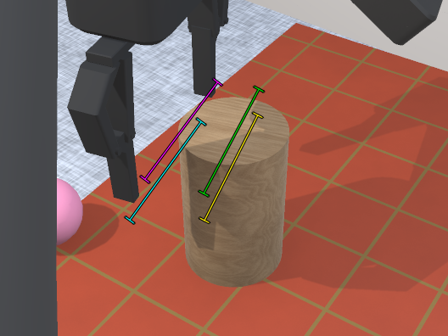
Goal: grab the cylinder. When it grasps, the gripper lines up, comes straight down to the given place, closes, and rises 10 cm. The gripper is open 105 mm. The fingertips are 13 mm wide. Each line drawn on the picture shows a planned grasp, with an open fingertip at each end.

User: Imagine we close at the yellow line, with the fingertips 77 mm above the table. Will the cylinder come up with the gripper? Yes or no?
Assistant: Yes
